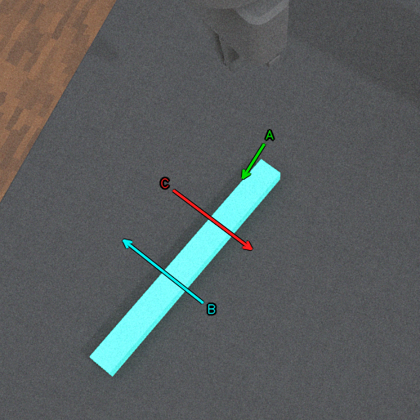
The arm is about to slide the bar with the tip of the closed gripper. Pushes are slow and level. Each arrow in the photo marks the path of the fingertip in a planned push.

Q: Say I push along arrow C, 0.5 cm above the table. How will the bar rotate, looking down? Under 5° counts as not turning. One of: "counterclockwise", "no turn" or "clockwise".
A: clockwise
